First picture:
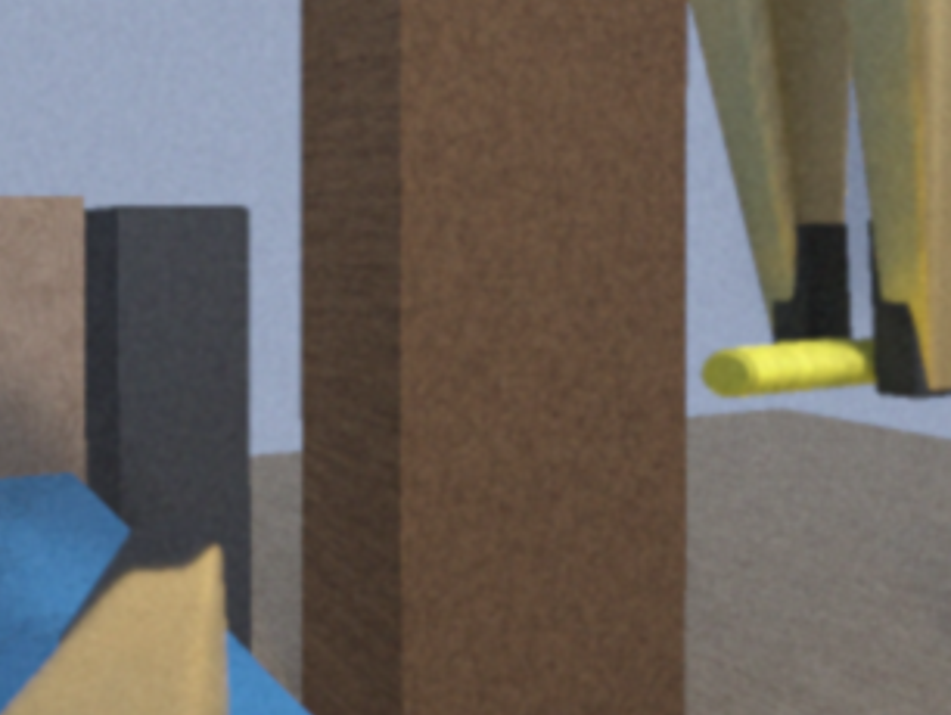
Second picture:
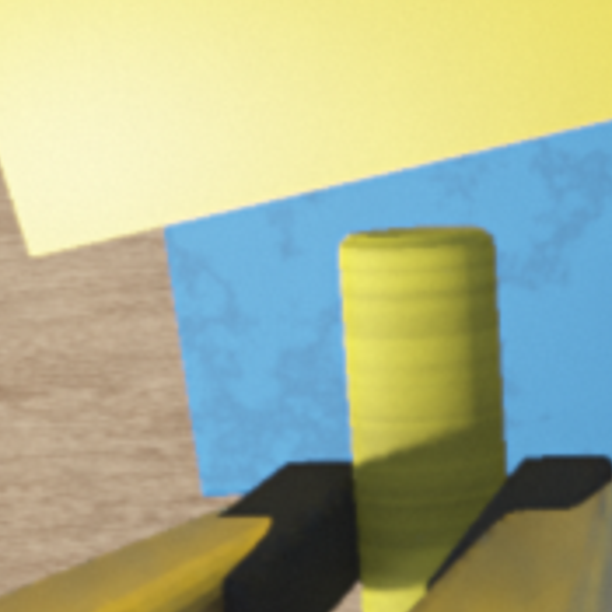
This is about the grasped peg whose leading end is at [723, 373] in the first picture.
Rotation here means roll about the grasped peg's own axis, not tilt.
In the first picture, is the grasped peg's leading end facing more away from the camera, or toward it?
Toward
